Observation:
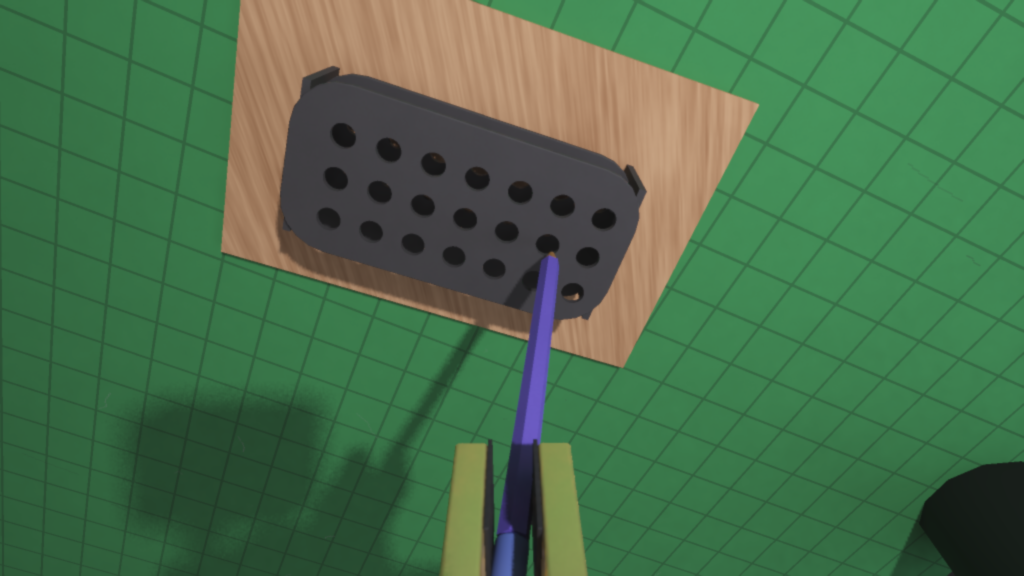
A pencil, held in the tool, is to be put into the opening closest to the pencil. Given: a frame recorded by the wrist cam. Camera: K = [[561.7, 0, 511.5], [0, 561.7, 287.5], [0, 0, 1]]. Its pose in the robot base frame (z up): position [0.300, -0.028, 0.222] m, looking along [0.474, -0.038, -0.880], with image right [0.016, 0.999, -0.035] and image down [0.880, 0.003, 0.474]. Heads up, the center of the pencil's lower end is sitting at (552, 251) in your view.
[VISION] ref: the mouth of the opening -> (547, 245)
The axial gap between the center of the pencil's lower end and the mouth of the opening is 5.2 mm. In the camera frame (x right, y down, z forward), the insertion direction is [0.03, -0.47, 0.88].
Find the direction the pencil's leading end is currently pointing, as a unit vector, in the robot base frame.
[-0.06, 0.09, -0.99]

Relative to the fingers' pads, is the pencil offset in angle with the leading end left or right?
right

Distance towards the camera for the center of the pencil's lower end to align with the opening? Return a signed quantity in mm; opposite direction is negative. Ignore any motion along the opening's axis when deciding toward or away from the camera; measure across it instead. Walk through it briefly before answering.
Leading end at (552, 251), opening at (547, 245)
Gap along the axis ≈ 5.2 mm
Pushed straight in, it lands at (551, 245)
Its miss has a component of 0.9 px away from the camera
Scale that way ≈ 2.32 px/mm
Offset = 0.9 / 2.32 = 0.4 mm
Final answer: 0.4

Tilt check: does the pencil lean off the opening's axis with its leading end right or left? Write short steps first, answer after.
Leading end at (552, 251)
50 mm back along its center line: (541, 326)
If it were straight, that would be at (556, 319)
The difference has a component of 15.3 px left
At about 3.24 px/mm, that's 15.3 / 3.24 = 4.7 mm
Its tail end leans asin(4.7 / 50) = 5° that way, so its leading end points right
Final answer: right

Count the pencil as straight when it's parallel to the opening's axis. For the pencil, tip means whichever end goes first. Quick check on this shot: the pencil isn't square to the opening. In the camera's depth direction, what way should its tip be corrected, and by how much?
Away from the camera, 3°

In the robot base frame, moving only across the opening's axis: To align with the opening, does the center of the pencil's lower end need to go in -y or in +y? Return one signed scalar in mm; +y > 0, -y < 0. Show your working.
Move right ≈ -1.6 mm, along [-0.07, 1.00, 0.00]
Move away from the camera ≈ -0.4 mm, along [1.00, 0.07, 0.00]
y: -1.6 × 1.0 + -0.4 × 0.07 = -1.6 mm
Final answer: -1.6

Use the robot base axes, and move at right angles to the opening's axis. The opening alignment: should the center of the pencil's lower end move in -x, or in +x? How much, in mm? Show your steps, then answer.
Move right ≈ -1.6 mm, along [-0.07, 1.00, 0.00]
Move away from the camera ≈ -0.4 mm, along [1.00, 0.07, 0.00]
x: -1.6 × -0.07 + -0.4 × 1.0 = -0.3 mm
Final answer: 0.3 mm -x
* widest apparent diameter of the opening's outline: 24 px
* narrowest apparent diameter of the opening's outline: 22 px
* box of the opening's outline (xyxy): [535, 234, 559, 256]
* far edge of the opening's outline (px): (548, 256)
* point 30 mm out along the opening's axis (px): (549, 280)
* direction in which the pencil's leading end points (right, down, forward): [0.12, -0.52, 0.84]
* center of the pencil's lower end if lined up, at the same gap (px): (547, 250)
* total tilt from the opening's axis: 6°
